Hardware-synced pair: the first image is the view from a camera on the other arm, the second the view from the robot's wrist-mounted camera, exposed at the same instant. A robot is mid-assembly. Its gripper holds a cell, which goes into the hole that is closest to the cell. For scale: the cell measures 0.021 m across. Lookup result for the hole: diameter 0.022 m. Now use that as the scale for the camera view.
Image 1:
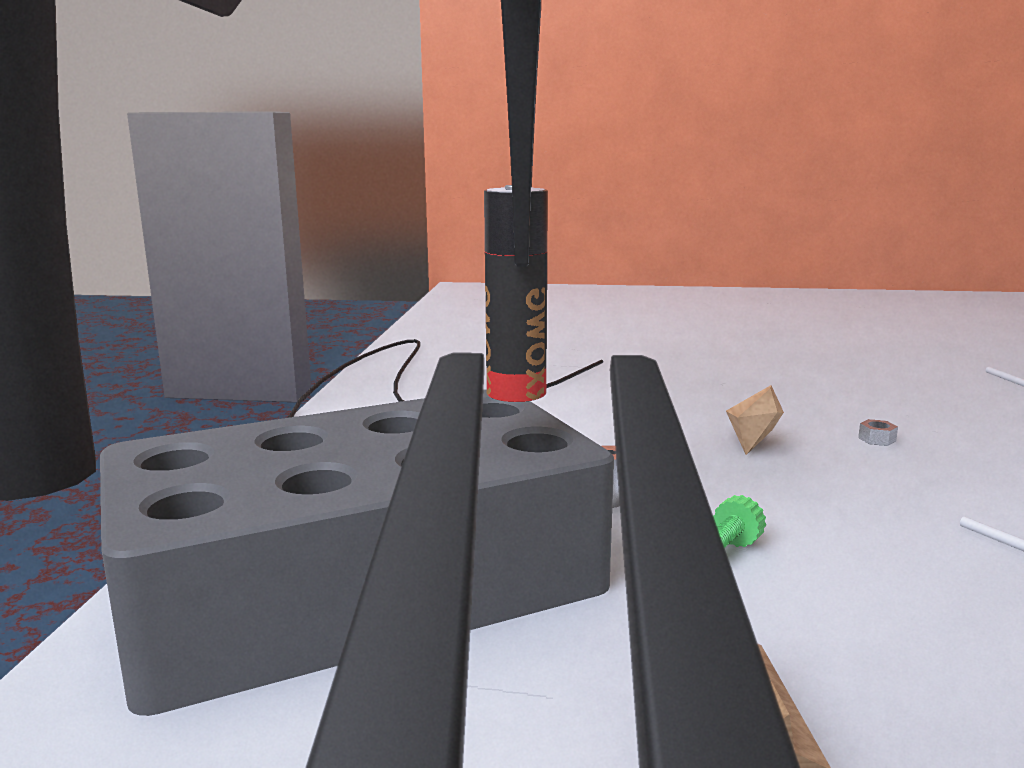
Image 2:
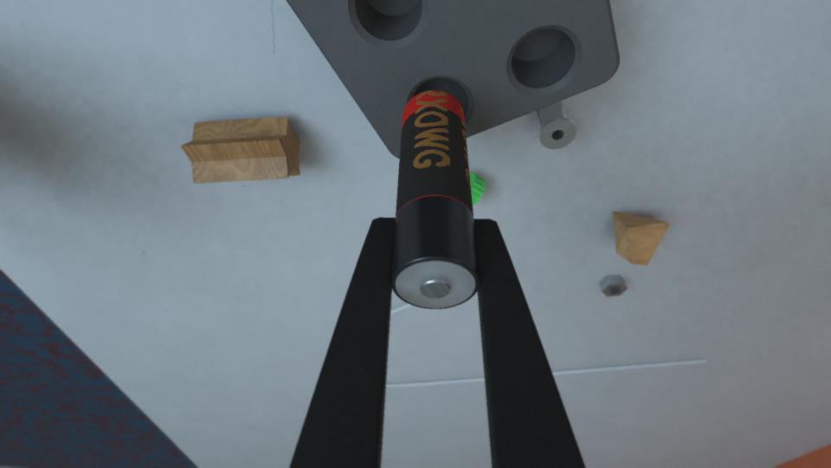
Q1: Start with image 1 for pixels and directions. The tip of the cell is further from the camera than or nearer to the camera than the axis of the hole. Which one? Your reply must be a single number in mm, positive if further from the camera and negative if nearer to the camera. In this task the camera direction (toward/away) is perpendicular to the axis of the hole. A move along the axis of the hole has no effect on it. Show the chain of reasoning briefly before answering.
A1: Image 1: tip at [516, 393], hole at [537, 438]
Image 2: tip at [433, 117], hole at [440, 107]
Let g be the gap along the axis, d the offset away from image 1's camera, and s the offset to the right in image 1
s ≈ -7.4 mm
In image 1 it looks 15.9 mm out along the axis: 0.93 g + 0.36 d = 15.9
In image 2 it looks -2.5 mm across the axis (right is positive): 1.0 d - 0.05 s = -2.5
Solving: g = 18.2 mm, d = -2.9 mm
=> -2.9

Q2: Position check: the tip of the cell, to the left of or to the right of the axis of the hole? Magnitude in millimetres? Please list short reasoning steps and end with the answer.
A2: Tip at [516, 393], hole at [537, 438]
Gap along the axis ≈ 18.2 mm
Pushed straight in, it lands at [516, 441]
Its miss has a component of 20.7 px to the left
Scale that way ≈ 2.78 px/mm
Offset = 20.7 / 2.78 = 7.4 mm
=> 7.4 mm left
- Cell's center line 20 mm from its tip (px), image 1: [516, 338]
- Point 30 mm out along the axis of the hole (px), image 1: [537, 358]
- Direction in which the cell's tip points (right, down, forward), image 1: [0.00, 0.96, 0.30]
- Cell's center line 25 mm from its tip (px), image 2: [433, 164]
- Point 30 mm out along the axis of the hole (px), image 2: [441, 156]
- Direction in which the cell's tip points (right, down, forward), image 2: [0.02, -0.74, 0.67]
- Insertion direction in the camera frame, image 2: [0.02, -0.74, 0.67]
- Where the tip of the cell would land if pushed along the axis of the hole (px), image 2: [432, 89]
